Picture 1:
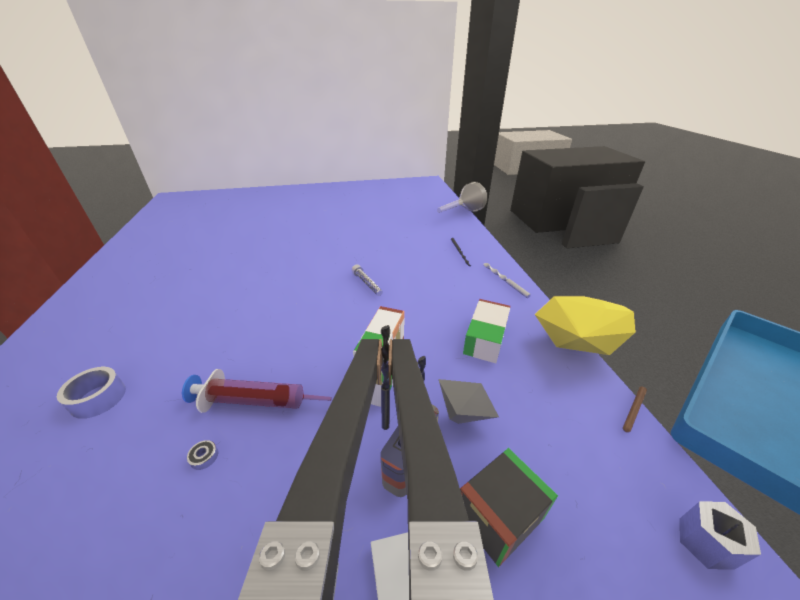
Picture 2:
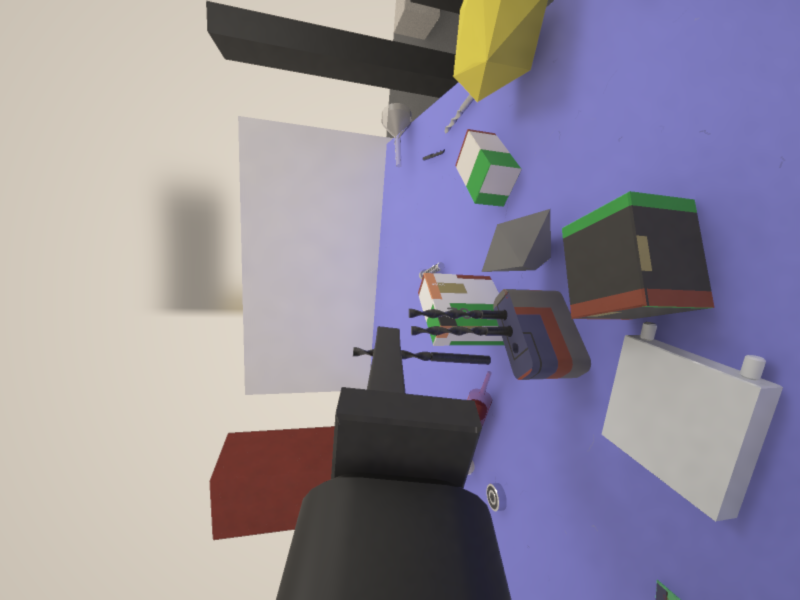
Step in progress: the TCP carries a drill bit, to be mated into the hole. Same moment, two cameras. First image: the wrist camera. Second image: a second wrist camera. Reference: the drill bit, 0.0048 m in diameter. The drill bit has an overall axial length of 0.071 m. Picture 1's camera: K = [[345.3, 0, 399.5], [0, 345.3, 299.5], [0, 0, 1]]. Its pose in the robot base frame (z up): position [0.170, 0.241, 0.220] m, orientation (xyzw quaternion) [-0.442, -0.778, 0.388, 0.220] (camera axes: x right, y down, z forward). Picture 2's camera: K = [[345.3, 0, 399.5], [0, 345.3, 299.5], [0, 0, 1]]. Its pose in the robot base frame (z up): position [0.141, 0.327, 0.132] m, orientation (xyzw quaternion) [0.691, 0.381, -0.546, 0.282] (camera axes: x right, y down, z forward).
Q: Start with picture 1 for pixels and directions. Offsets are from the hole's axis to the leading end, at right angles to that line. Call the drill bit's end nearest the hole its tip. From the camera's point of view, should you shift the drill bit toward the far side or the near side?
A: The near side
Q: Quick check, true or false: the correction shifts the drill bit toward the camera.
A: True
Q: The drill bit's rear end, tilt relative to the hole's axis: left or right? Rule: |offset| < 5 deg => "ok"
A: ok
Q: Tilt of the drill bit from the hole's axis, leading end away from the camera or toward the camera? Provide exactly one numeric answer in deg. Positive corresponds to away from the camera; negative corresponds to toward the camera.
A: -6
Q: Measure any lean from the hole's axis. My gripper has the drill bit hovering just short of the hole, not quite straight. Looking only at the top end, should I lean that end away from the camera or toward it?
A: Toward the camera.
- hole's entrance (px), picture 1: (402, 442)
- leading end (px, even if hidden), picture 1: (385, 427)
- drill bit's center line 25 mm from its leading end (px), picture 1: (385, 396)
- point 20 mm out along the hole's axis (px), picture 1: (402, 422)
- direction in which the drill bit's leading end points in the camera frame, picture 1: [-0.02, 0.85, 0.52]
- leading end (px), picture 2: (489, 360)
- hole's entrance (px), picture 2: (515, 348)
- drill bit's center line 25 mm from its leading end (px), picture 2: (443, 357)
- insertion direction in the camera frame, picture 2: [0.97, 0.03, 0.24]
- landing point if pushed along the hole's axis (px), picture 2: (506, 359)
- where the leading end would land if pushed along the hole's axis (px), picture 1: (385, 436)
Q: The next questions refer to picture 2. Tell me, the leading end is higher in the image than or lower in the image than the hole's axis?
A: lower
